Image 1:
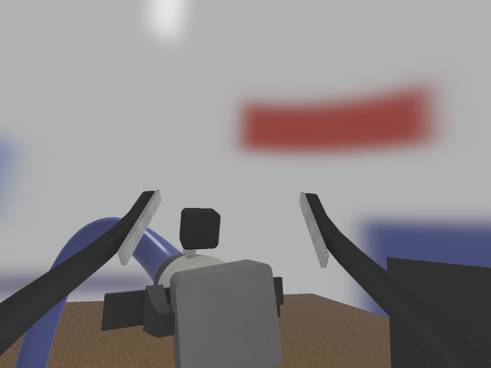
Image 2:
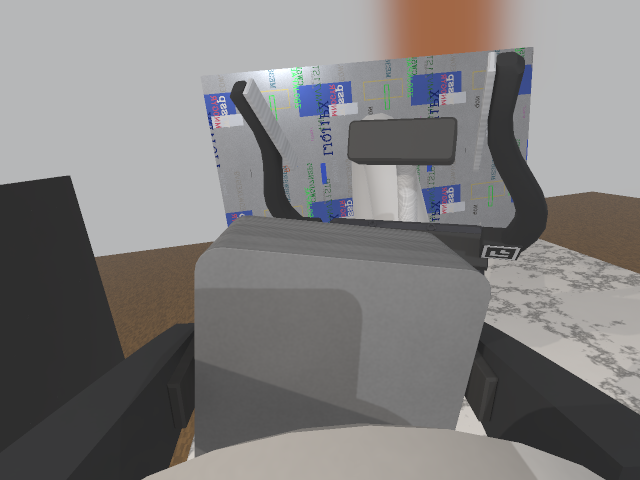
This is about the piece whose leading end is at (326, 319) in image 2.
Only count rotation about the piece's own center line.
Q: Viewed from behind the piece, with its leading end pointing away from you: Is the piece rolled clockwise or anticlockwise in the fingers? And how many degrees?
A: 6° clockwise

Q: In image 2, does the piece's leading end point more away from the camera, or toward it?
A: away
